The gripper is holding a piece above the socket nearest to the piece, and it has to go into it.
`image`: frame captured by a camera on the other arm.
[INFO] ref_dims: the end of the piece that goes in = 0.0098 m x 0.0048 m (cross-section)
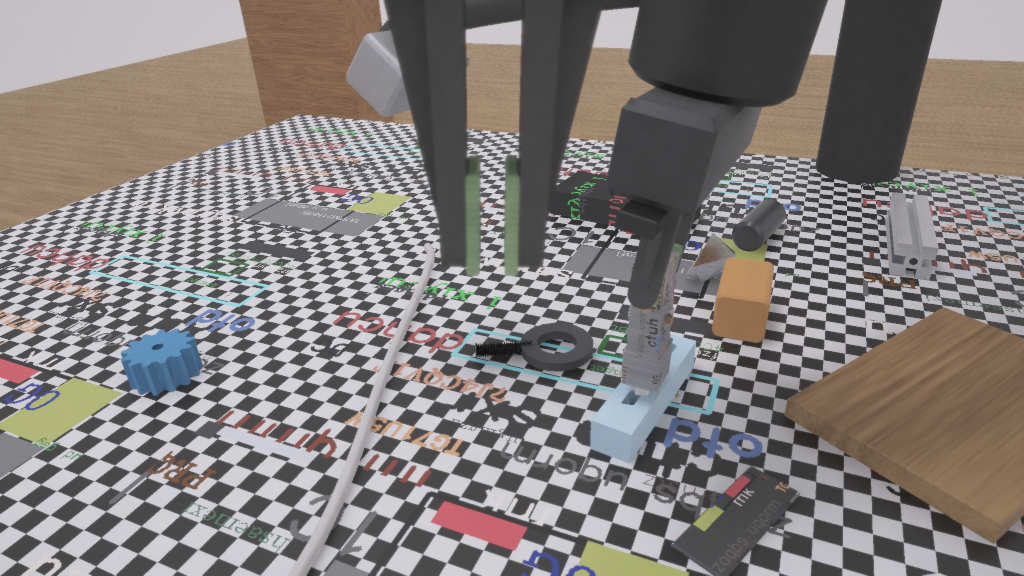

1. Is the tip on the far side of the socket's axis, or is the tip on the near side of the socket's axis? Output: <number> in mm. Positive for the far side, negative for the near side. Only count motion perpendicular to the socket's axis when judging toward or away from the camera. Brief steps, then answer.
Tip at (644, 389), socket at (631, 398)
Gap along the axis ≈ 0.3 mm
Pushed straight in, it lands at (644, 390)
Its miss has a component of 8.9 px to the far side
Scale that way ≈ 1.51 px/mm
Offset = 8.9 / 1.51 = 5.9 mm
Answer: 5.9
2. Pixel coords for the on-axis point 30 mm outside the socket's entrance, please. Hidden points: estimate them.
(635, 336)
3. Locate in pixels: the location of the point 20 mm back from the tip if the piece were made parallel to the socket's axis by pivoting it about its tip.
(647, 349)
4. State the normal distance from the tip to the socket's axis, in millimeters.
7.6 mm
